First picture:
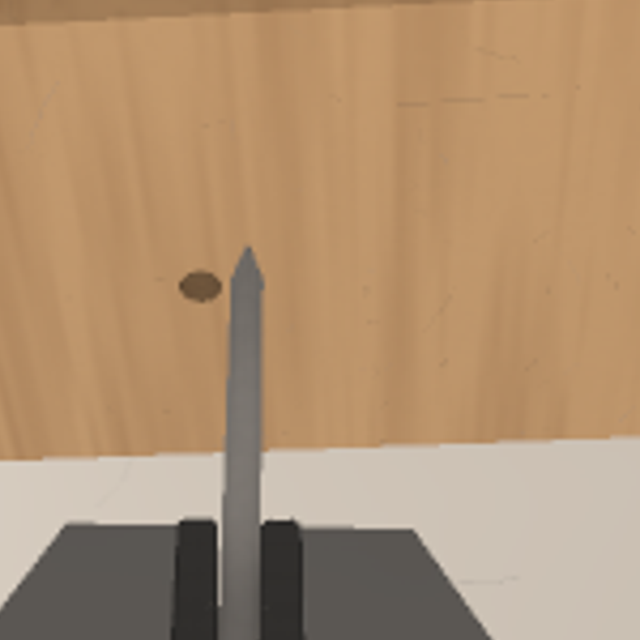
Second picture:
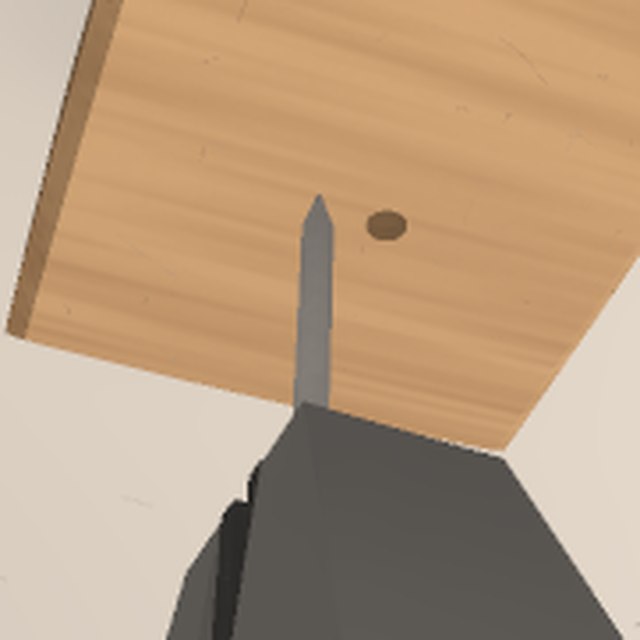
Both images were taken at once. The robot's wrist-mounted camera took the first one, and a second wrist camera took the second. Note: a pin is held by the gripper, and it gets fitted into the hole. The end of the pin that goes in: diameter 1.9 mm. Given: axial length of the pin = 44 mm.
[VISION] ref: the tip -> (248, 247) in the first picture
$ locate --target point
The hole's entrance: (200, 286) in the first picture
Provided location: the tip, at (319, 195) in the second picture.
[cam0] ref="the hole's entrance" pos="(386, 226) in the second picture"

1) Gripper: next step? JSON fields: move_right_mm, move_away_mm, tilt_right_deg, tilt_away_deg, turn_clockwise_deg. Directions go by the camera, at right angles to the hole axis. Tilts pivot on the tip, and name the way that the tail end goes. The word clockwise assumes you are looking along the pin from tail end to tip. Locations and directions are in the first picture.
{"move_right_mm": -2.9, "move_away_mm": 6.0, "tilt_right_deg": 0, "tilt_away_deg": 0, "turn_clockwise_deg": 0}
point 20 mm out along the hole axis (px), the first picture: (187, 542)
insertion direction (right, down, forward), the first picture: [0.01, -0.64, 0.76]
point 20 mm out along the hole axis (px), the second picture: (390, 474)
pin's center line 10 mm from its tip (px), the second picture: (314, 316)
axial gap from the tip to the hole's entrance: 3 mm
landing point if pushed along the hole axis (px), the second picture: (320, 165)
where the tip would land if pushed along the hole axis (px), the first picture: (248, 216)
